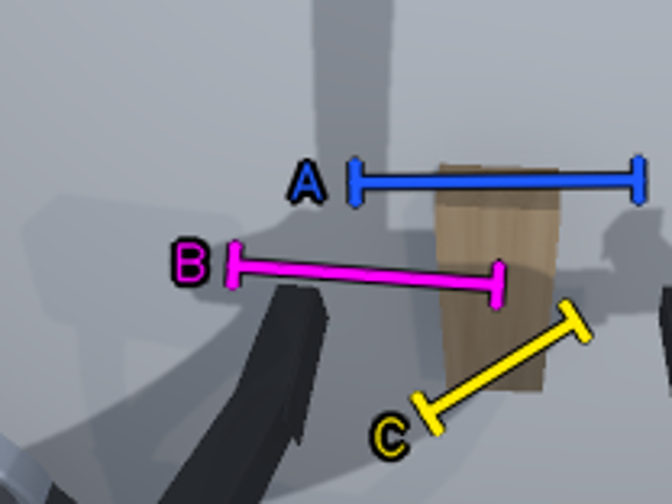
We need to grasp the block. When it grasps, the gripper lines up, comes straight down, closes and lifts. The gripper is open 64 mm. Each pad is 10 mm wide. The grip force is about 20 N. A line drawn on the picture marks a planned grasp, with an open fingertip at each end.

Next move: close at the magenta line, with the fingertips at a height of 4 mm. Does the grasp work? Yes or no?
No
